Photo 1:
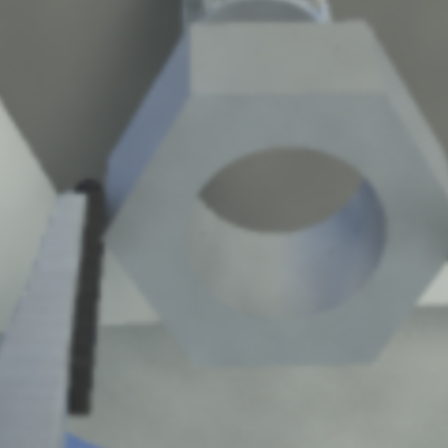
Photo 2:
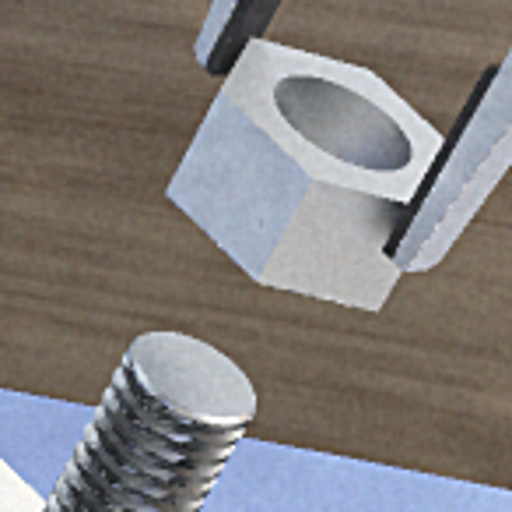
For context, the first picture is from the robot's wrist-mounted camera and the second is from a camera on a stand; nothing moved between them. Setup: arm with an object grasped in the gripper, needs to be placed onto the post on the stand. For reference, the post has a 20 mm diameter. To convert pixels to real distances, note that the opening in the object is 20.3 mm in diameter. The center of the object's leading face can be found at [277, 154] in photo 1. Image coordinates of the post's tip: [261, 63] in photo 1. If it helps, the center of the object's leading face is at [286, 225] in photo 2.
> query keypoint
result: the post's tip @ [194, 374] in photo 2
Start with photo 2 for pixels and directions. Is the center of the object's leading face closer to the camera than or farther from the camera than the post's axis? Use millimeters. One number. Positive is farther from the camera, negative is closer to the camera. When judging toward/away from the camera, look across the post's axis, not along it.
1
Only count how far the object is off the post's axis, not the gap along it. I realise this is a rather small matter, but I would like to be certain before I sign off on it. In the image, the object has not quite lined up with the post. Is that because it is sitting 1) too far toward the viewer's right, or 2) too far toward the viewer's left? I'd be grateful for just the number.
1
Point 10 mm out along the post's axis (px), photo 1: [265, 98]
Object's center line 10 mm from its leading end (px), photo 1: [282, 200]
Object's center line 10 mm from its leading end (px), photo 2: [319, 165]
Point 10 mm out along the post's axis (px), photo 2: [226, 317]
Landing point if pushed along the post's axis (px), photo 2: [202, 376]
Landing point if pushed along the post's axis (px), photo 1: [265, 55]
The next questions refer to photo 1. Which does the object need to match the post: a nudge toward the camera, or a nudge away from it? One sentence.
It needs a nudge away from the camera.
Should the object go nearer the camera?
No
